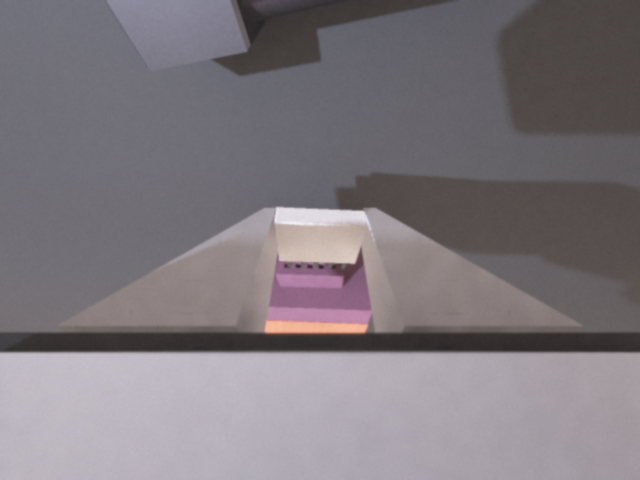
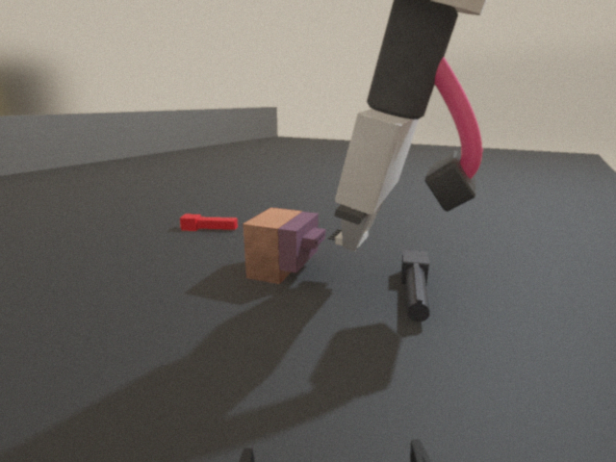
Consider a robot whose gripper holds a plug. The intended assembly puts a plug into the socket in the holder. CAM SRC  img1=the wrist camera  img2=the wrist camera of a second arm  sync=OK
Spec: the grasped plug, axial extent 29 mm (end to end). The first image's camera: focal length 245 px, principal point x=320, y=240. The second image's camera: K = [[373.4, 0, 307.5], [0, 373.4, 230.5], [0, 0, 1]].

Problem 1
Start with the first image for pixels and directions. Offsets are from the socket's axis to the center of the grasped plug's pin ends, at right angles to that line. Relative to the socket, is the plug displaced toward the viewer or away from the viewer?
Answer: Toward the viewer
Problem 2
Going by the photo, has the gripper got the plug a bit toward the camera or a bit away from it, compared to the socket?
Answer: A bit toward the camera, 8 mm.
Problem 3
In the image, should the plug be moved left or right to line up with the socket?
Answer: Left
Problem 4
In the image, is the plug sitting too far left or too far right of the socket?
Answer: Right
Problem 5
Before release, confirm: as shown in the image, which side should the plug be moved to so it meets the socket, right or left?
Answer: Left
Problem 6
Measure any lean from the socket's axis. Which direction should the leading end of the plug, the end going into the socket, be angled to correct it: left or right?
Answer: right
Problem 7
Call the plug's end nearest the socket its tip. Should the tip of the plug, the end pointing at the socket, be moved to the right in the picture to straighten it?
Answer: Yes
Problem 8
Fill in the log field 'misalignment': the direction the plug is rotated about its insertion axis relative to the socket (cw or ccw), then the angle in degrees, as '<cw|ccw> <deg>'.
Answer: ccw 3
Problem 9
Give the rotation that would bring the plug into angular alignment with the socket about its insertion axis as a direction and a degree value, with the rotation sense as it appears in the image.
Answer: clockwise 3 deg
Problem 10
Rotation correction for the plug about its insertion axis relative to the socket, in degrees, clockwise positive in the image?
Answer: +3
